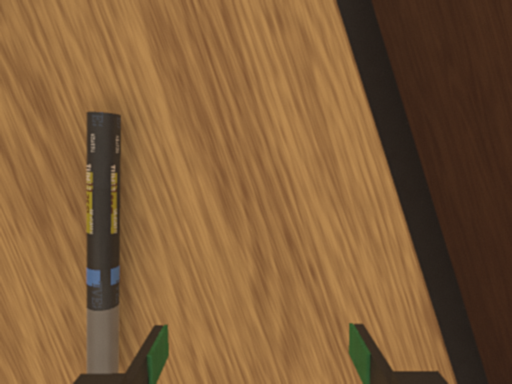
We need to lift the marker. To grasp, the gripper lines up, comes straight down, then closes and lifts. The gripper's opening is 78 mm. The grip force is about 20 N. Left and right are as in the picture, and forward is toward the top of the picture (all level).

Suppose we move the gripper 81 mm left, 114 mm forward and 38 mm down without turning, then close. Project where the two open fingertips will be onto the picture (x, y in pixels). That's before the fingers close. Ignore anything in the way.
[24, 88] and [177, 87]

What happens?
The fingers miss it, and close on air.
